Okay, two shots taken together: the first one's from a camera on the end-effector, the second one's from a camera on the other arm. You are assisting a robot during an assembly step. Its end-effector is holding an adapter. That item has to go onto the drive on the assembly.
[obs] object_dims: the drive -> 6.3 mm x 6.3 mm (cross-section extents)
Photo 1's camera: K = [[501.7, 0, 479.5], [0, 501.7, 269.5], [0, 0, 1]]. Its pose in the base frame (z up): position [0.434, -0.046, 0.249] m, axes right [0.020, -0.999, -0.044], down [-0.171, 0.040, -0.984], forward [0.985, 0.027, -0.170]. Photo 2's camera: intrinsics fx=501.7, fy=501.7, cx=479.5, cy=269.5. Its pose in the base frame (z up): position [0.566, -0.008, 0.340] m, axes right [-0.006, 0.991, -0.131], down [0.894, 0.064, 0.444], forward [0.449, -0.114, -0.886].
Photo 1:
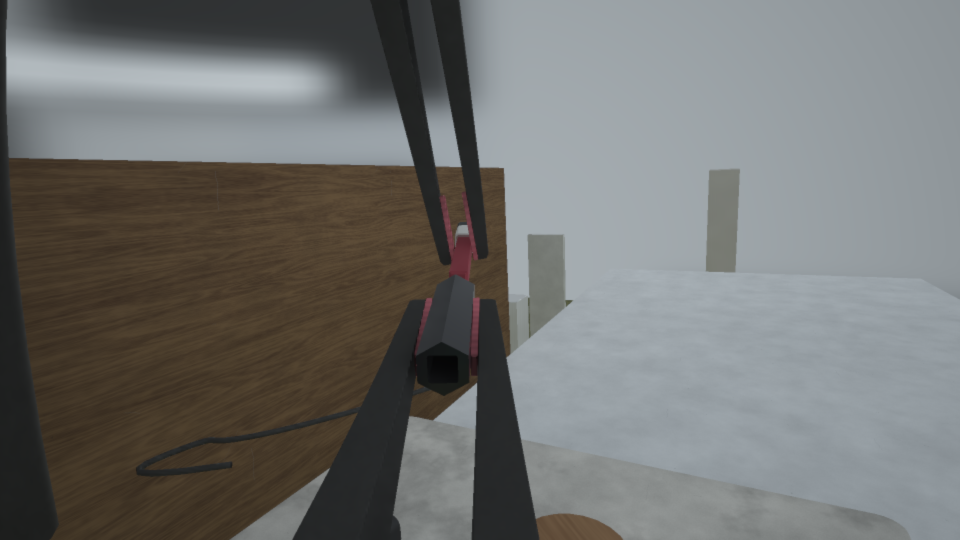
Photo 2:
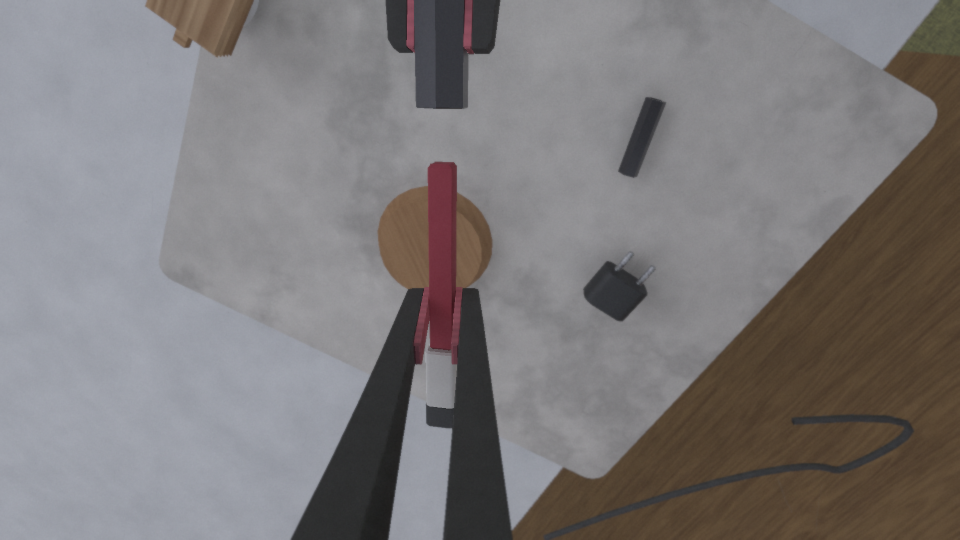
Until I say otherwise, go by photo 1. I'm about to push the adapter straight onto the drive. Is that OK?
Yes. It's lined up and straight, so guide it straight on.
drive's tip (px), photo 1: (458, 280)
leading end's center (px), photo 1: (456, 294)
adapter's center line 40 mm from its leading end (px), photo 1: (445, 351)
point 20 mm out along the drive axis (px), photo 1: (454, 301)
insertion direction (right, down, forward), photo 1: [0.01, -0.29, 0.96]
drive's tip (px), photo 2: (442, 162)
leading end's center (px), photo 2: (442, 108)
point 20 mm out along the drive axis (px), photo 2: (442, 78)
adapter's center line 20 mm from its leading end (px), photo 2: (442, 17)
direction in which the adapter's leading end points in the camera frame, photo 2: [-0.02, 0.94, 0.34]
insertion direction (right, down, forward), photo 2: [-0.02, 0.94, 0.34]
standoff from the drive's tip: 13.2 mm
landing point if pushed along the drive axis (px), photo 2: (442, 162)
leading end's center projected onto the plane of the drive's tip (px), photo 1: (458, 280)
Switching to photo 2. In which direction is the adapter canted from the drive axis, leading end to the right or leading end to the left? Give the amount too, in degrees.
0.0 deg
